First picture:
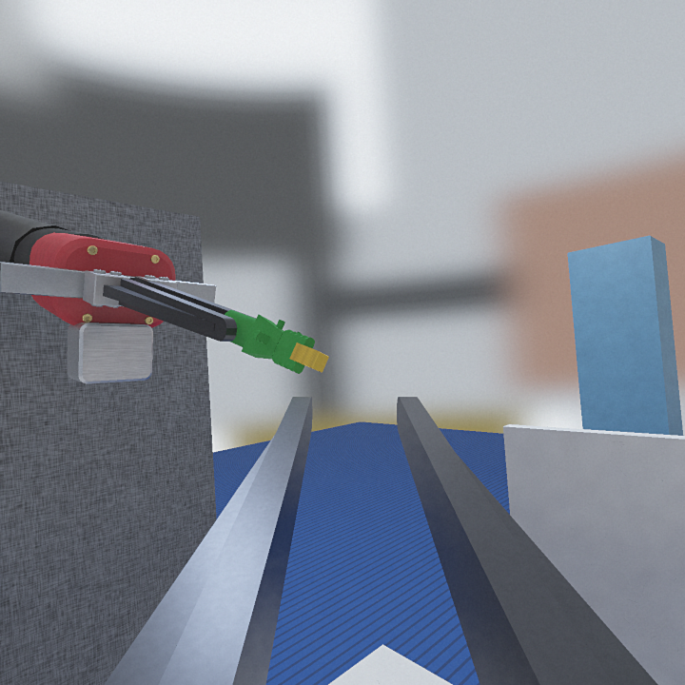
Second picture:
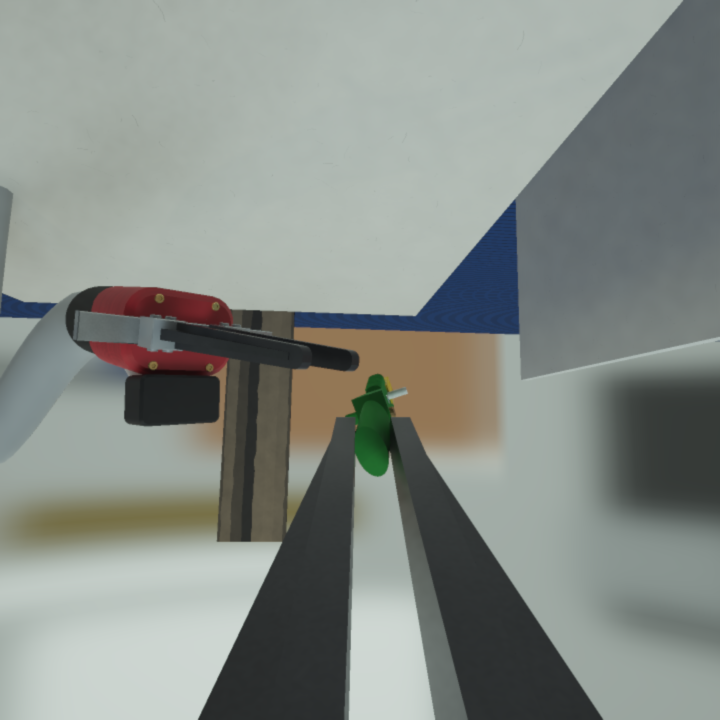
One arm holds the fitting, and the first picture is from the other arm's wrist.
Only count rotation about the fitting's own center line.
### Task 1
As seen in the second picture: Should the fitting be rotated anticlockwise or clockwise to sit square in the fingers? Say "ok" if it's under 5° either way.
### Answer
Clockwise

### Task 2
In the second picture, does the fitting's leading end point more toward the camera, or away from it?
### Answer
Away
